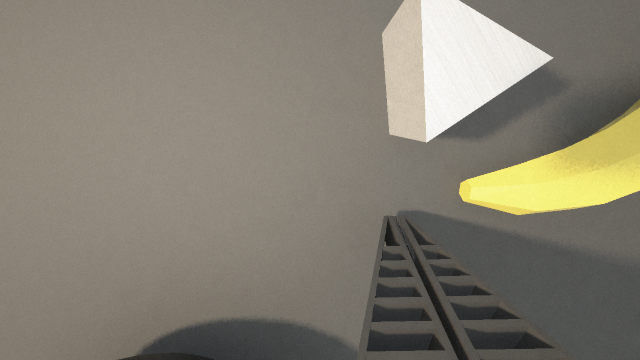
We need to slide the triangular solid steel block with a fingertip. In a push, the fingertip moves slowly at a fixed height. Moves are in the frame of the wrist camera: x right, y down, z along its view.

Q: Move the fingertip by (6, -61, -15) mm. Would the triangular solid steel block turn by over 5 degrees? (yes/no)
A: yes

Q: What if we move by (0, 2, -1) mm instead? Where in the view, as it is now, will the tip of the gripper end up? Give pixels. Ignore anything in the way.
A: (393, 232)

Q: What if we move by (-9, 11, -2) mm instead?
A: (373, 254)

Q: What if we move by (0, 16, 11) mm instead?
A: (386, 256)

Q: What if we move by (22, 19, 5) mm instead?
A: (437, 264)
